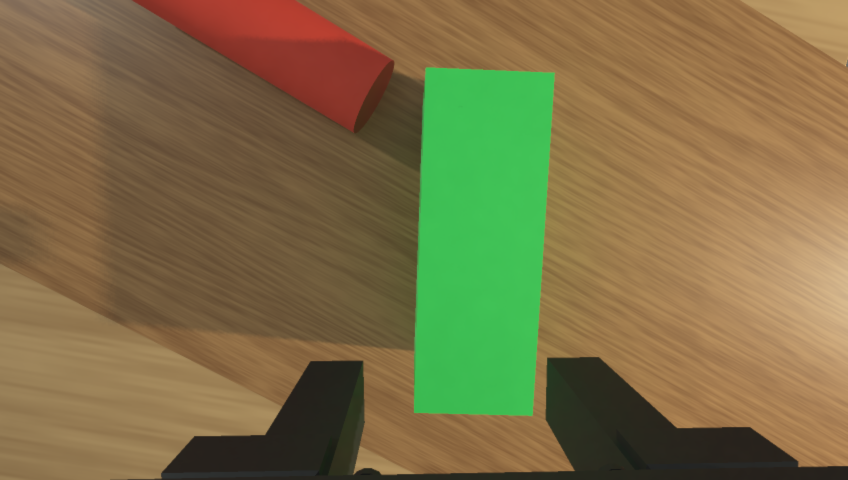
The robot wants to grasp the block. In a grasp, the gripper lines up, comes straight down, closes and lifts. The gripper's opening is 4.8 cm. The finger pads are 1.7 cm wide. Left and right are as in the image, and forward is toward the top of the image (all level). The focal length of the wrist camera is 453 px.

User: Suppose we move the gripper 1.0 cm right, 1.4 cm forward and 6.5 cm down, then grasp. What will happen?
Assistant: It's held firmly, and lifts cleanly.

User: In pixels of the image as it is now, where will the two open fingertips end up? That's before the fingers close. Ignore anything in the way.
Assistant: [405, 286] and [523, 285]

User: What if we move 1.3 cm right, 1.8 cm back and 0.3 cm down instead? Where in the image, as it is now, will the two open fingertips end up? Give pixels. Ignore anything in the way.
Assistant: [413, 444] and [585, 441]

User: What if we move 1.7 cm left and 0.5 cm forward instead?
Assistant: [298, 370] and [479, 367]

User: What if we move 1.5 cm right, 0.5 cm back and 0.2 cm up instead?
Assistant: [422, 408] and [603, 405]

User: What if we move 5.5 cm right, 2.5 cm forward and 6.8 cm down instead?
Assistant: [515, 257] and [631, 256]

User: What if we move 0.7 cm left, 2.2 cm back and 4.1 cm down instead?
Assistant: [359, 398] and [492, 396]

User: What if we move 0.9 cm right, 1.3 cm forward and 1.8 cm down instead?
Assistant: [400, 321] and [558, 319]
